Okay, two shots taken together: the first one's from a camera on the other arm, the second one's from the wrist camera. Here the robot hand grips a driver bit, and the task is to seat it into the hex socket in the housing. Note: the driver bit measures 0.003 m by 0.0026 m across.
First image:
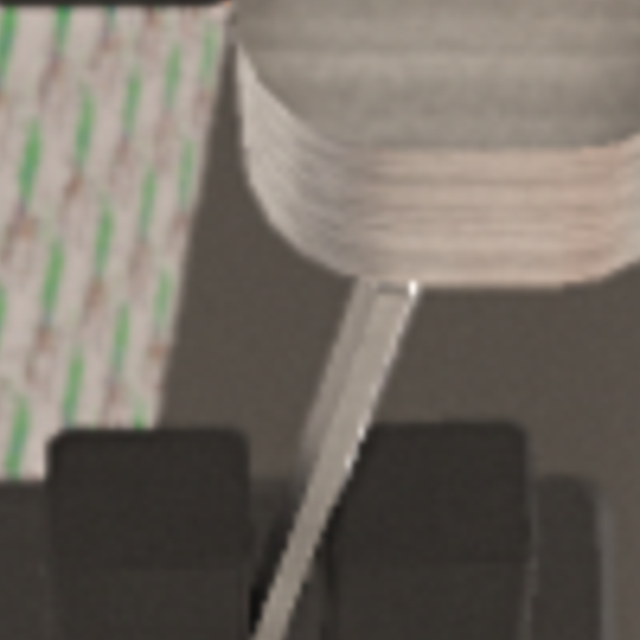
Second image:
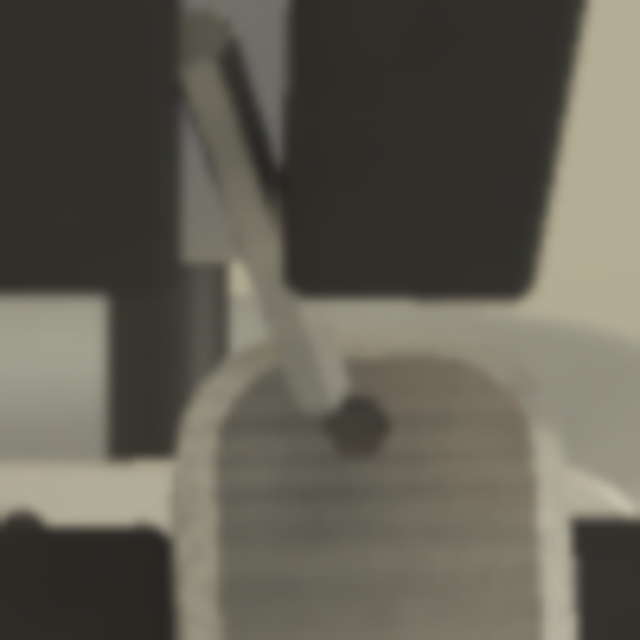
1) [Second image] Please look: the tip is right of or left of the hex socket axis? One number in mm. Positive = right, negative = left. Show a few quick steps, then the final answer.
Tip at (319, 387), hex socket at (357, 426)
Gap along the axis ≈ 9.9 mm
Pushed straight in, it lands at (305, 425)
Its miss has a component of 51.2 px left
Scale that way ≈ 19.2 px/mm
Offset = 51.2 / 19.2 = 2.7 mm
Answer: -2.7

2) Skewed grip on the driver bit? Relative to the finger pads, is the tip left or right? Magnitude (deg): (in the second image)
8° right

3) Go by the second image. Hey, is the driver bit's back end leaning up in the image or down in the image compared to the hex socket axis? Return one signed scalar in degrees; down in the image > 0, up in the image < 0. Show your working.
Tip at (319, 387)
30 mm back along its center line: (234, 140)
If it were straight, that would be at (372, 239)
The difference has a component of 102.6 px up in the image
At about 23.54 px/mm, that's 102.6 / 23.54 = 4.4 mm
Its back end leans asin(4.4 / 30) = 8° that way, so its tip points down in the image
Answer: -8
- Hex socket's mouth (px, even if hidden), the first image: (453, 184)
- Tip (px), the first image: (393, 269)
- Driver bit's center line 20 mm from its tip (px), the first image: (321, 466)
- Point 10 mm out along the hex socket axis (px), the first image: (449, 269)
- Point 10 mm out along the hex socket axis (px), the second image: (373, 387)
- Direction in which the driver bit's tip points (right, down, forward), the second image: [0.14, 0.40, 0.91]
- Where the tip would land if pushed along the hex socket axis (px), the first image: (393, 185)

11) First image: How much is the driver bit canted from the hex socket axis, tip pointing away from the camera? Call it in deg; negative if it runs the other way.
9

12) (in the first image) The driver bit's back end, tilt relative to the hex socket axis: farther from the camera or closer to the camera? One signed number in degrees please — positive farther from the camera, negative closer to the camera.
-9

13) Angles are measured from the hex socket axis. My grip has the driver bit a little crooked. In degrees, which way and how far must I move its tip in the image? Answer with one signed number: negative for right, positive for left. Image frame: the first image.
10°
